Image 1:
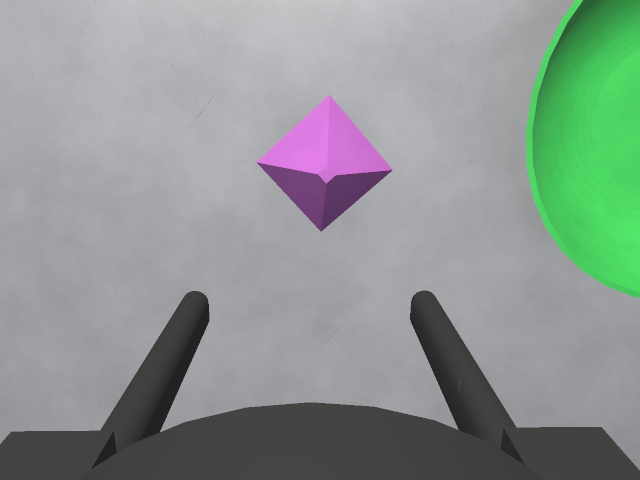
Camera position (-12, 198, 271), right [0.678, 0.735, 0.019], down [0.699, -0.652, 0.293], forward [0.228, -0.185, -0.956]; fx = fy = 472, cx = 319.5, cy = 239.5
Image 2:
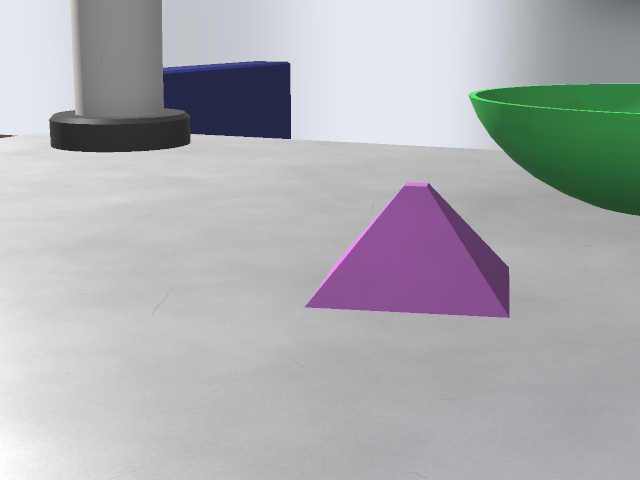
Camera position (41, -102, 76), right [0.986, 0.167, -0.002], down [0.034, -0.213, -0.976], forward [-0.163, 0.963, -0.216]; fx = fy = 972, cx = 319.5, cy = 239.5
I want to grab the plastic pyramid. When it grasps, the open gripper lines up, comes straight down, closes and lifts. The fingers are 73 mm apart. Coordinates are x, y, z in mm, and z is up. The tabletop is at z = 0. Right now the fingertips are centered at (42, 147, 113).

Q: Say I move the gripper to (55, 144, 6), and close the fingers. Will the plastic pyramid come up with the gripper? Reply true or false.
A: false
